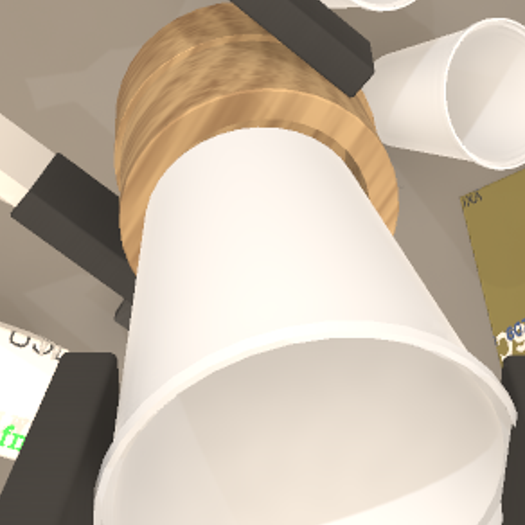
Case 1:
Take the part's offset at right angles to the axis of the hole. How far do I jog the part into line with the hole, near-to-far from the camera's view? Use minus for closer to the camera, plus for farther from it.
+8.4 mm
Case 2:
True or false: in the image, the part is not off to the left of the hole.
False
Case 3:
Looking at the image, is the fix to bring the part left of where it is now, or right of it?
The fix is to bring it right.
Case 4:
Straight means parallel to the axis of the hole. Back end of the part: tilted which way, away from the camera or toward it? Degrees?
Away from the camera, 4°
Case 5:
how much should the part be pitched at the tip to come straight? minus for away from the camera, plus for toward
-4°
